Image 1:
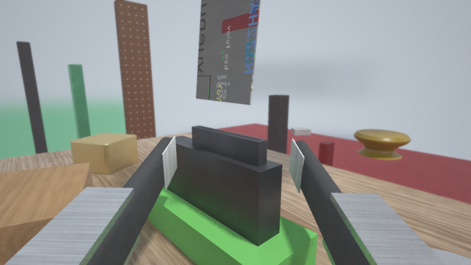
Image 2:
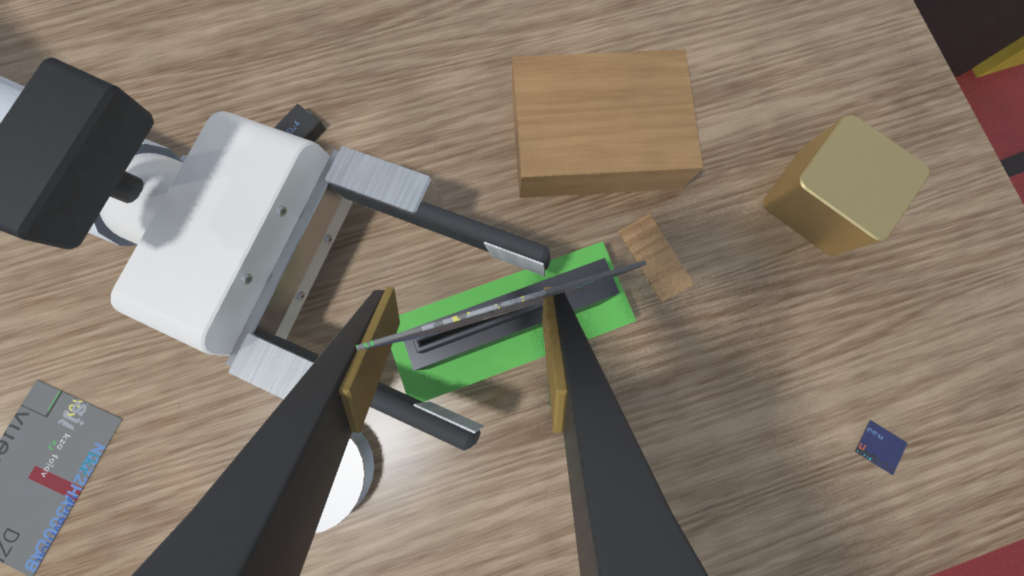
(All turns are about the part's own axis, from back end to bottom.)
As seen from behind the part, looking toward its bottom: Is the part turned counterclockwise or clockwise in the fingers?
counterclockwise

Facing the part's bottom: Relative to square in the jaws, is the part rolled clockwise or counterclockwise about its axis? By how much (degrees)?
17 degrees clockwise

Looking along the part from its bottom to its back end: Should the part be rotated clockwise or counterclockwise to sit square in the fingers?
counterclockwise
